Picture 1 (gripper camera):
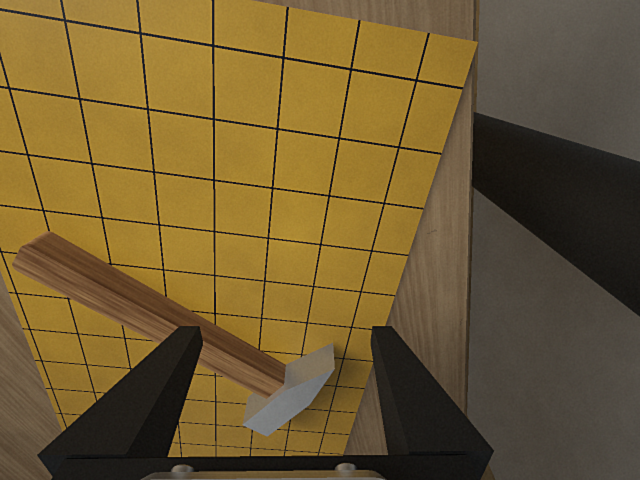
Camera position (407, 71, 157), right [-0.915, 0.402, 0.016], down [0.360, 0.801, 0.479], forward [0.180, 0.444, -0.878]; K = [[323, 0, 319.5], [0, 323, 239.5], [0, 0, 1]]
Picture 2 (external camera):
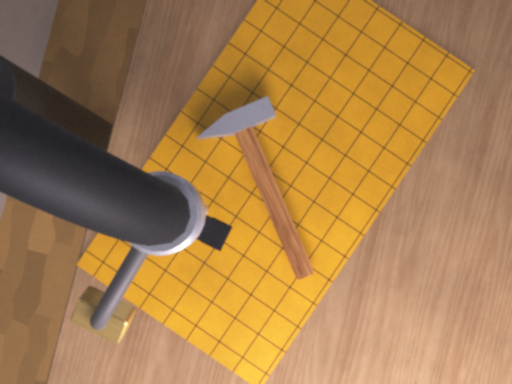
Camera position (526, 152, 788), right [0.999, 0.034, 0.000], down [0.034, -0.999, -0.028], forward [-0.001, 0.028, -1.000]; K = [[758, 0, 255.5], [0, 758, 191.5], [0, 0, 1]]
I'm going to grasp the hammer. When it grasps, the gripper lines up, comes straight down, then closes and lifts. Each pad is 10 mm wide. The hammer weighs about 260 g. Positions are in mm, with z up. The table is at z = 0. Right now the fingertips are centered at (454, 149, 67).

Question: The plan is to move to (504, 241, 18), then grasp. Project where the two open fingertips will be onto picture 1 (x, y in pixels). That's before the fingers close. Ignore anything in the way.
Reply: (237, 397) and (333, 396)

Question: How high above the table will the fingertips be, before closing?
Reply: 18 mm

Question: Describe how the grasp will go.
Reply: It's held firmly, and lifts cleanly.

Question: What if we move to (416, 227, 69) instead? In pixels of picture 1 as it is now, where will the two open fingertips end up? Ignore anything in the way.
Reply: (366, 426) and (504, 424)

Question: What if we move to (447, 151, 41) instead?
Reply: (235, 290) and (378, 290)
